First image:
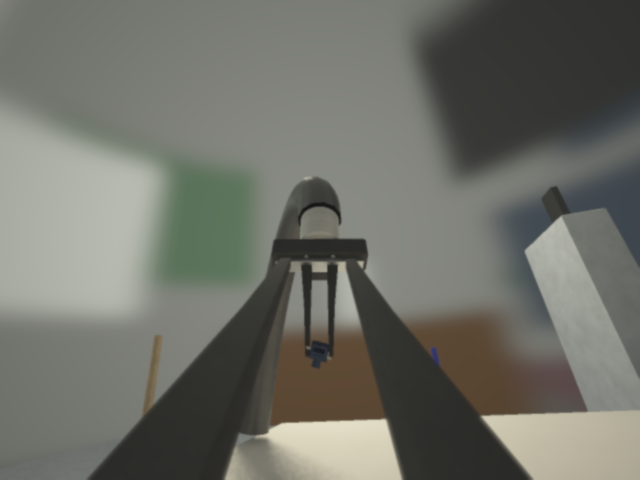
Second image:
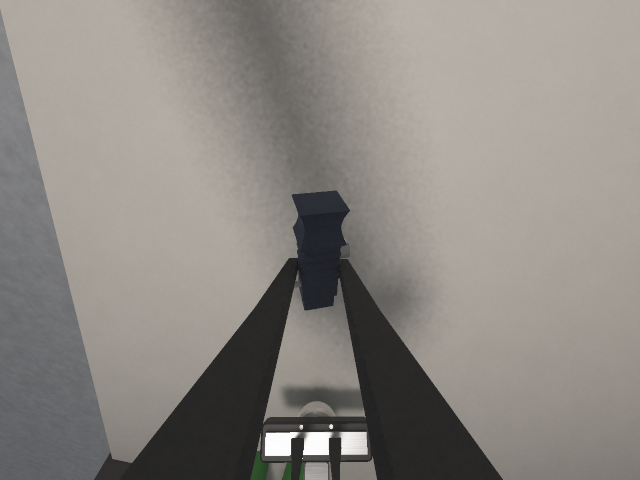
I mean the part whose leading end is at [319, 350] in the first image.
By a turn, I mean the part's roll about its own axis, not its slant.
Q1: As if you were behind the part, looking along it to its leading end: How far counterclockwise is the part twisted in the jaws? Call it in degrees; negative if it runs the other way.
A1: 14.2

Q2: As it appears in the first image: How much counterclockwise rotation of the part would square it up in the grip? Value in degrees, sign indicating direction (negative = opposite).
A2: 14.2

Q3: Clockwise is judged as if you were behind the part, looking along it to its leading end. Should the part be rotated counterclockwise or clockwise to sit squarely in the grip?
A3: Clockwise
